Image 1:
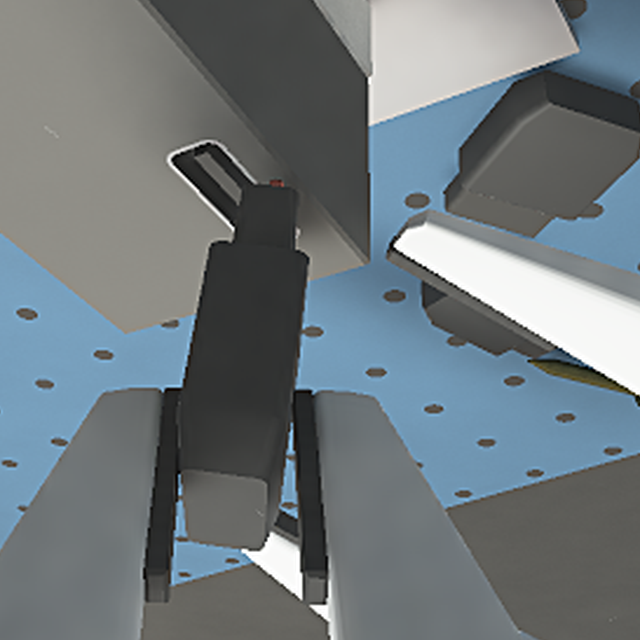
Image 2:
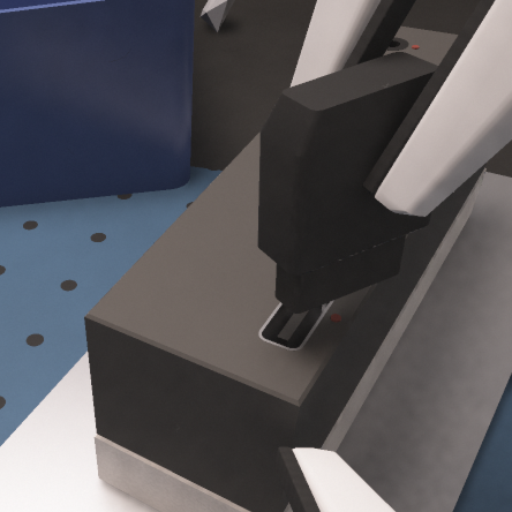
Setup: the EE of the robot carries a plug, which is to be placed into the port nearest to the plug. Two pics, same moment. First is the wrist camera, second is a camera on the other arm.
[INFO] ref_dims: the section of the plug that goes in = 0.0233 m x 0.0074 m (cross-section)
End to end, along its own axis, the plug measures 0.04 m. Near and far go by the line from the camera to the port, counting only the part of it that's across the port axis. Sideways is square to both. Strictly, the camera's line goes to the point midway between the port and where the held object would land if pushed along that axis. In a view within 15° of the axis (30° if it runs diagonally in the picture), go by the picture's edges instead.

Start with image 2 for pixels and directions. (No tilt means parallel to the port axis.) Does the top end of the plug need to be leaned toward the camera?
Yes
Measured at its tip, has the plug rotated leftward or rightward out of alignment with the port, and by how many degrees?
Rightward, 4°
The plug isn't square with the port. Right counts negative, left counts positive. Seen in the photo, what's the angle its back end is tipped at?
4°
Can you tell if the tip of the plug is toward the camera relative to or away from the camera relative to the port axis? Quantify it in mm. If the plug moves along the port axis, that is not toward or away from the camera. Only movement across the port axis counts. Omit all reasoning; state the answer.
2 mm toward
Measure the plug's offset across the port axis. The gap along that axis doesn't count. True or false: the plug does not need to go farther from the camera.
False
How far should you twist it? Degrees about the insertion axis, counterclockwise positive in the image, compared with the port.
+32
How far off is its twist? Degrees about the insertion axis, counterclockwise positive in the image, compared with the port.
-32
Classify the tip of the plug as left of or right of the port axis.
Right
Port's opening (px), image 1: (235, 197)
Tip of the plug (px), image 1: (268, 237)
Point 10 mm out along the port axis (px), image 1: (231, 254)
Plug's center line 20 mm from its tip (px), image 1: (248, 365)
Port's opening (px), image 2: (303, 307)
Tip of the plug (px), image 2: (336, 284)
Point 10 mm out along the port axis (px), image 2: (309, 268)
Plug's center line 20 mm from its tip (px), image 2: (347, 191)
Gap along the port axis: 9 mm
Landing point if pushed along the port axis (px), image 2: (329, 318)
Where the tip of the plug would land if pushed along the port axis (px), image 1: (271, 187)
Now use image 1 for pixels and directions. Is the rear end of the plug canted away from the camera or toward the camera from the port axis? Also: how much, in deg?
2° away
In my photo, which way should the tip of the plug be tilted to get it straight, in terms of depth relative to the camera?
Away from the camera
